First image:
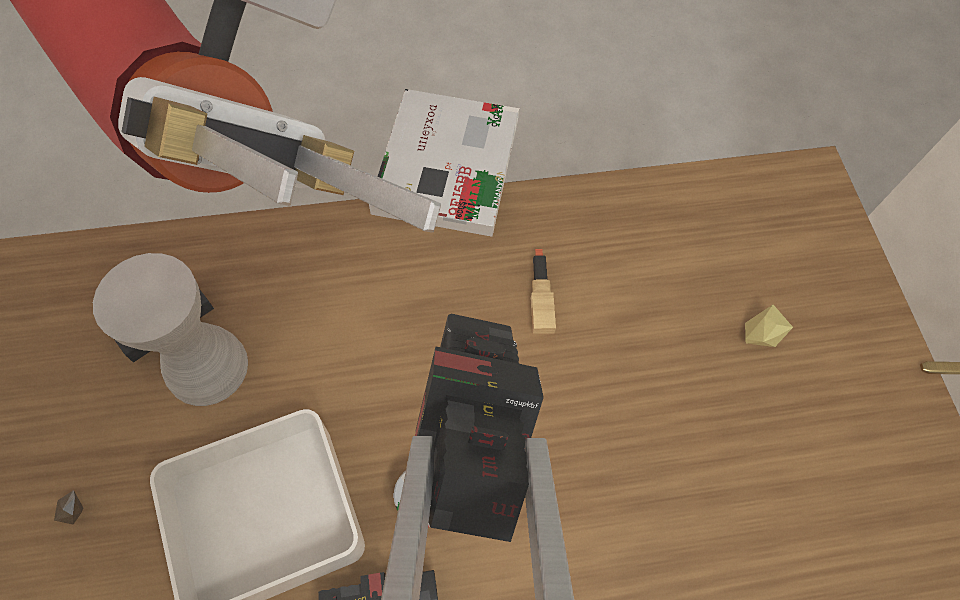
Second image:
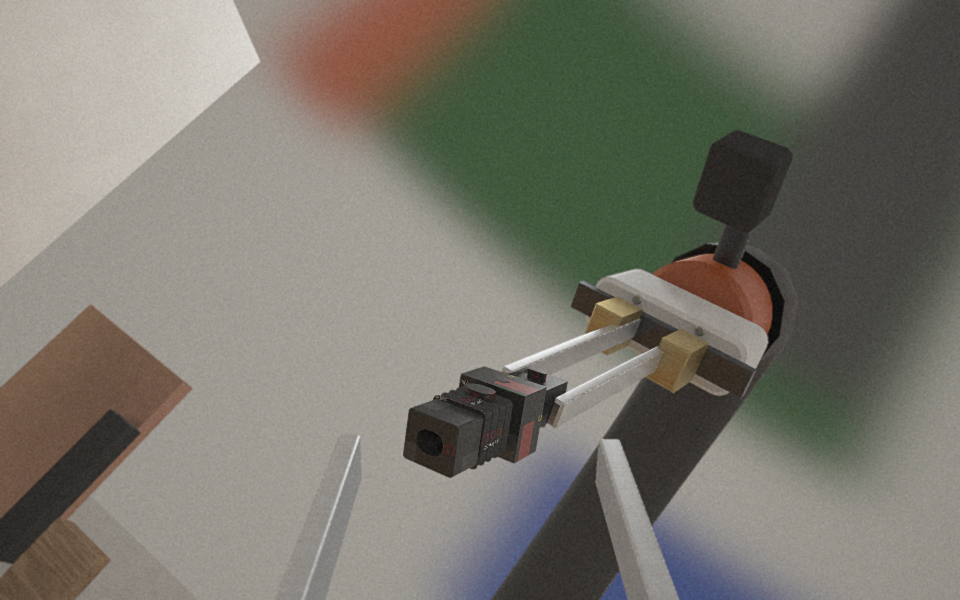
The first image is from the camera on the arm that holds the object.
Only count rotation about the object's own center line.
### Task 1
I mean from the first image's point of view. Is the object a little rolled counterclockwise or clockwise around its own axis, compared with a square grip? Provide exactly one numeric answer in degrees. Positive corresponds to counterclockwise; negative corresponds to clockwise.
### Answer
-12
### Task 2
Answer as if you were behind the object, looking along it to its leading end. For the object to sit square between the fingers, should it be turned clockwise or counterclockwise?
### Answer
Counterclockwise
